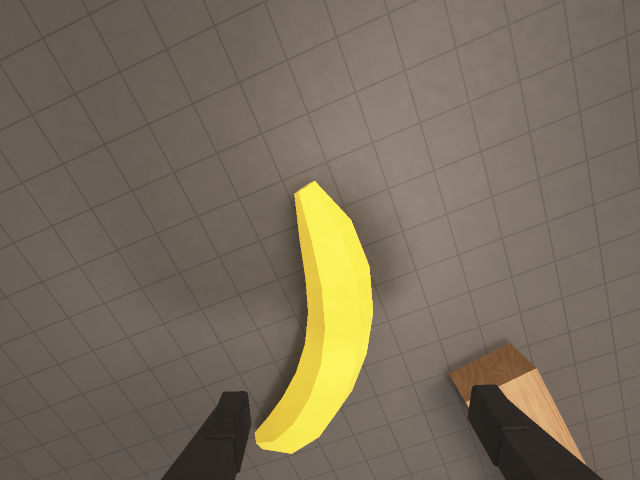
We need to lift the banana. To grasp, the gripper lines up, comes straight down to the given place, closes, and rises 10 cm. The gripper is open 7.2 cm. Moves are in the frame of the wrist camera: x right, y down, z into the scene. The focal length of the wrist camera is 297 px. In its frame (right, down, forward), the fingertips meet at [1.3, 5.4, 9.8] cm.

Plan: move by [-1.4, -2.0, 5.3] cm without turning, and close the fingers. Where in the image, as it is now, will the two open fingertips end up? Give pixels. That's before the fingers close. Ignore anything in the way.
[246, 310] and [388, 306]

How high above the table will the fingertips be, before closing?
0.7 cm

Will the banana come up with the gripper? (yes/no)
yes
